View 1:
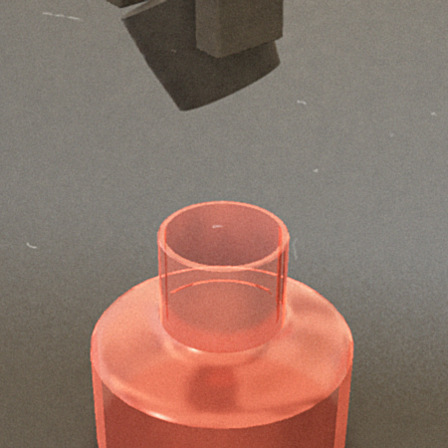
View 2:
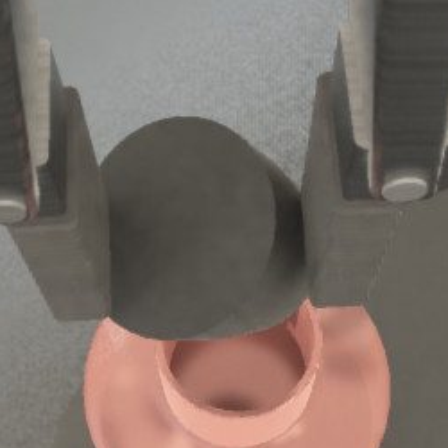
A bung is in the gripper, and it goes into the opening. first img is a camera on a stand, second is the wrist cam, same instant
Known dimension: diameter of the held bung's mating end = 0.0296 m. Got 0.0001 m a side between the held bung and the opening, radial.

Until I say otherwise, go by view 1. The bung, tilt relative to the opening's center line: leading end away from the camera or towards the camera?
towards
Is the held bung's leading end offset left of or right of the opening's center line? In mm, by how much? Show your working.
Leading end at [229, 85], opening at [223, 233]
Gap along the axis ≈ 40.4 mm
Pushed straight in, it lands at [228, 234]
Its miss has a component of 4.5 px right
Scale that way ≈ 4.0 px/mm
Offset = 4.5 / 4.0 = 1.1 mm
So: right, 1.1 mm
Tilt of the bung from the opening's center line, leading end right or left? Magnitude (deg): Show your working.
Leading end at [229, 85]
20 mm back along its center line: [191, 4]
If it were straight, that would be at [230, 1]
The difference has a component of 39.5 px left
At about 4.52 px/mm, that's 39.5 / 4.52 = 8.7 mm
Its tail end leans asin(8.7 / 20) = 26° that way, so its leading end points right
So: right, 26 deg
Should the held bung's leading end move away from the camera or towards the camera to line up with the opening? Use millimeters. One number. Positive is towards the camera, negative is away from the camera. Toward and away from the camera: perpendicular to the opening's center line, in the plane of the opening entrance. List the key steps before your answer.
View 1: leading end at [229, 85], opening at [223, 233]
View 2: leading end at [247, 251], opening at [238, 337]
Let g be the gap along the axis, d the offset away from view 1's camera, and s the offset to the right in view 1
s ≈ 1.1 mm
In view 1 it looks 34.0 mm out along the axis: 0.85 g + 0.53 d = 34.0
In view 2 it looks 1.0 mm across the axis (right is positive): -0.83 d + 0.56 s = 1.0
Solving: g = 40.3 mm, d = -0.5 mm
So: -0.5
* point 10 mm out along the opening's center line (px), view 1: [223, 199]
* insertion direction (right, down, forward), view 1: [-0.03, 0.82, 0.58]
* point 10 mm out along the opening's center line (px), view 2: [238, 319]
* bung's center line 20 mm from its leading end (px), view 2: [185, 231]
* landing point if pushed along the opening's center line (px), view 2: [243, 334]
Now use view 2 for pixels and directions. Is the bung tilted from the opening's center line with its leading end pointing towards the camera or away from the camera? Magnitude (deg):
away, 15 deg
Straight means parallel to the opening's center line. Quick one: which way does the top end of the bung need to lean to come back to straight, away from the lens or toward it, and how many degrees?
Away from the lens, 15°
